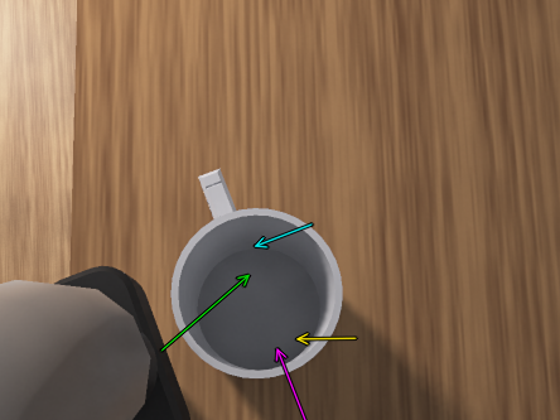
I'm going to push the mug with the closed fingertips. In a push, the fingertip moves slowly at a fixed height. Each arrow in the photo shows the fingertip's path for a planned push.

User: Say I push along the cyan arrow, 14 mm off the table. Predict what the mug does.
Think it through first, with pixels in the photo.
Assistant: The push goes from (311, 224) to (255, 246).
In the photo, it goes mostly left.
The center of mass is at (254, 293). Projected to the push's height, it's at (255, 297).
The push's line passes above the center of mass.
Pushing left, above the center of mass, turns it counterclockwise.
Answer: It slides, and turns counterclockwise by about 20° (seen from above).
